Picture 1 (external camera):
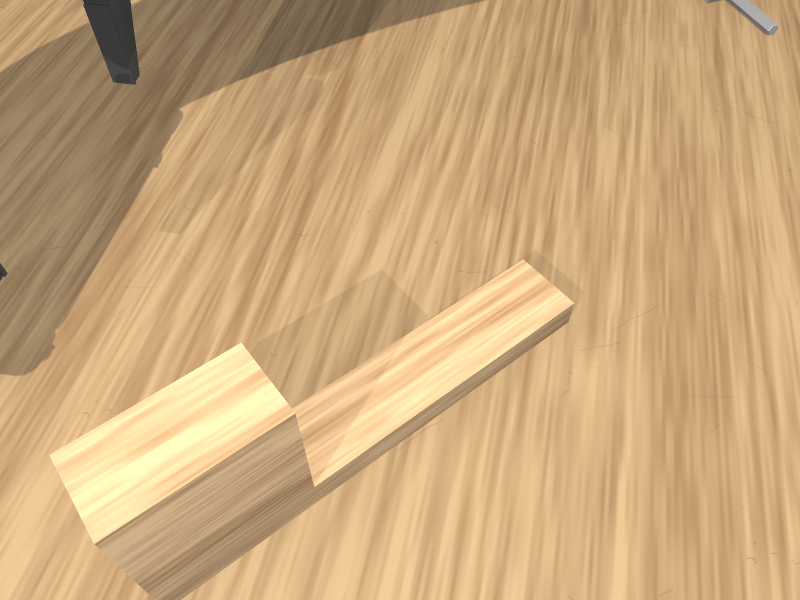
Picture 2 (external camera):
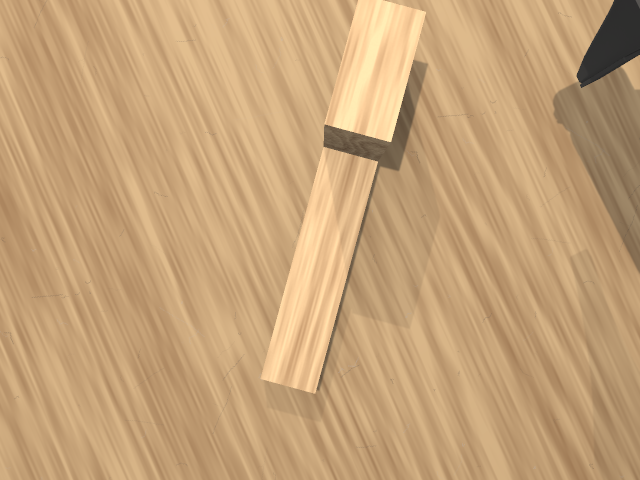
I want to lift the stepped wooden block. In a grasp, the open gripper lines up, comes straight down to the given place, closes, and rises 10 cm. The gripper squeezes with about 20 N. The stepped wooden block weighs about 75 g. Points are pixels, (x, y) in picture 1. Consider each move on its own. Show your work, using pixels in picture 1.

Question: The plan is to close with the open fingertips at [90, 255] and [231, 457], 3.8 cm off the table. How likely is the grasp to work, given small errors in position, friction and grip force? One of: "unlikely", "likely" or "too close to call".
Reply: Way in: a finger hits the stepped wooden block at [231, 413].
Answer: unlikely

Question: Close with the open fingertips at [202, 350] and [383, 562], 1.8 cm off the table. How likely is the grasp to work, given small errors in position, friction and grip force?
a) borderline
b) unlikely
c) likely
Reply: Way in: clear.
The fingers overlap it by 4.2 cm from their tips.
Width at the pads: 2.7 cm
Once gripped, the pads press on it head-on.
Weight: about 75 g
Center of mass: [282, 441], 0.1 cm horizontally from the middle of where it's gripped
The pads can hold that.
Answer: c

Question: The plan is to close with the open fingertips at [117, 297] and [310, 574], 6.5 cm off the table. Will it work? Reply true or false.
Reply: Way in: clear.
Between the pads: nothing. They close 0.5 cm short of it.
Answer: false
